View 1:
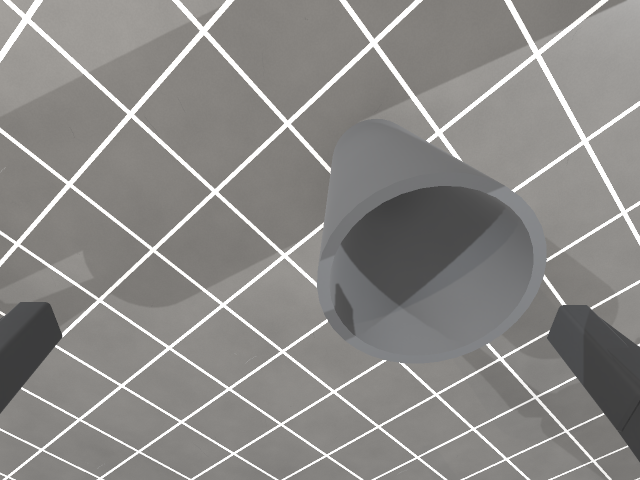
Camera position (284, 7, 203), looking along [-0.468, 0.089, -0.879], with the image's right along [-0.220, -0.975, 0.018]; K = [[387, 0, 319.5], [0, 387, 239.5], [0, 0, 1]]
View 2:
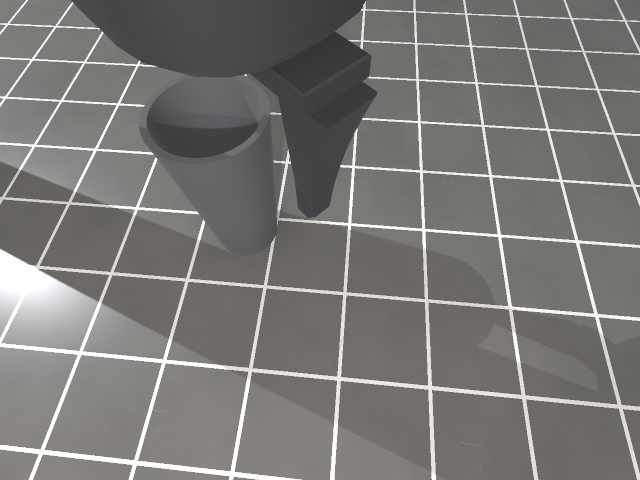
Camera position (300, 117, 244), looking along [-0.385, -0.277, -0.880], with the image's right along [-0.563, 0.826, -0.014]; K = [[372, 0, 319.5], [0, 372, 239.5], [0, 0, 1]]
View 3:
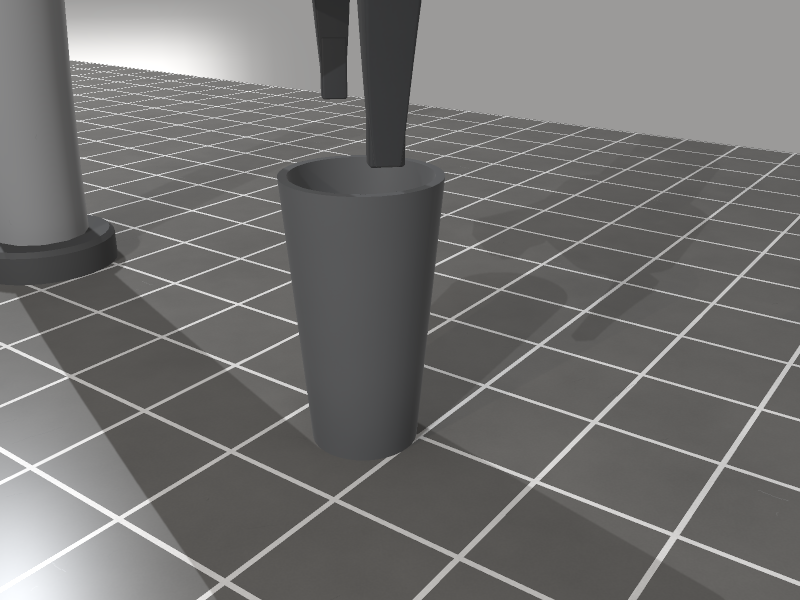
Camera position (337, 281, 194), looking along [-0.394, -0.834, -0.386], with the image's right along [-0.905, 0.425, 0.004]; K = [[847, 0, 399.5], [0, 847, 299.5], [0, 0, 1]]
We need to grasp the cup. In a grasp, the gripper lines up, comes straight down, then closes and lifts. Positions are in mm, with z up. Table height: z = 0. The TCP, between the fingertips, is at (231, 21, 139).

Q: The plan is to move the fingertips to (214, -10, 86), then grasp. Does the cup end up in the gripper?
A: Yes
